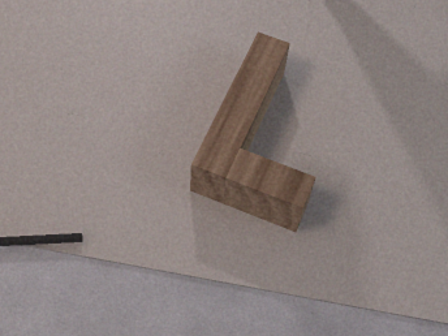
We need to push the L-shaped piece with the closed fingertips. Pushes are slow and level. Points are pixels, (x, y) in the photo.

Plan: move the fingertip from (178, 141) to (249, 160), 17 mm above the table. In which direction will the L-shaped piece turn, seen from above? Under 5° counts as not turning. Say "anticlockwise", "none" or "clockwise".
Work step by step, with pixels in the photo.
In the photo, it goes mostly right.
The center of mass is at (248, 137).
The push's line passes below the center of mass.
Pushing right, below the center of mass, turns it counterclockwise.
Answer: anticlockwise
